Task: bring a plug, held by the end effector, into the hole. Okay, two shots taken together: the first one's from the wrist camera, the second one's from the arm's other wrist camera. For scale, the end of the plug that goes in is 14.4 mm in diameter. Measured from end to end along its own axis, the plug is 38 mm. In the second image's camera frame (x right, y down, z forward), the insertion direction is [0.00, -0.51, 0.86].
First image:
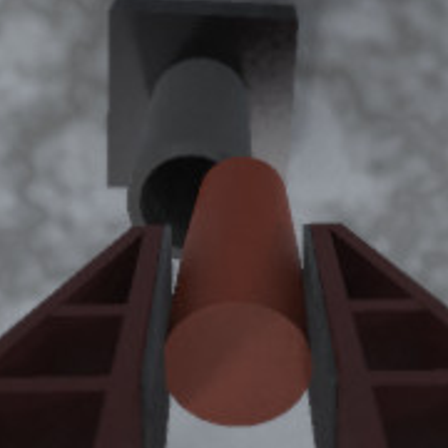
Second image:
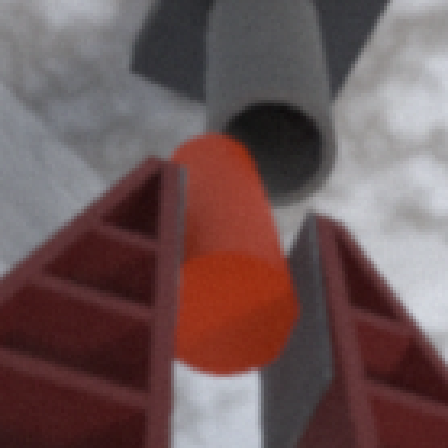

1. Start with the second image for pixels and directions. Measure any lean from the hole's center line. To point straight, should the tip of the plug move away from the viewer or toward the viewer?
toward

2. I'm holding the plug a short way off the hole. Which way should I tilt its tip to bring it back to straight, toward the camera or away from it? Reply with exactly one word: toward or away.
toward

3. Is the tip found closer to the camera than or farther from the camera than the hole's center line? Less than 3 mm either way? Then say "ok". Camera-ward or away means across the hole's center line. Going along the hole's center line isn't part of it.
ok

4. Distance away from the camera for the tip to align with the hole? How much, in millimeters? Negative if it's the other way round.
0

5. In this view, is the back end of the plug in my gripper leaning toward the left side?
No

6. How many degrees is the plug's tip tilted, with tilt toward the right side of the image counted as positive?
-3°
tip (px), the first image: (243, 196)
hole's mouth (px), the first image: (190, 203)
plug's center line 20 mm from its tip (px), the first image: (240, 272)
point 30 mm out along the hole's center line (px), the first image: (181, 302)
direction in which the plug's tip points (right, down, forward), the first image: [0.01, -0.41, 0.91]
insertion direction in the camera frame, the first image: [-0.02, -0.33, 0.94]
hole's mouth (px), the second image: (271, 150)
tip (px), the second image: (210, 175)
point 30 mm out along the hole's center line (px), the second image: (277, 262)
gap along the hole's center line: 6 mm
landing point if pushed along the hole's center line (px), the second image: (210, 154)
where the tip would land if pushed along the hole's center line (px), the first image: (242, 178)
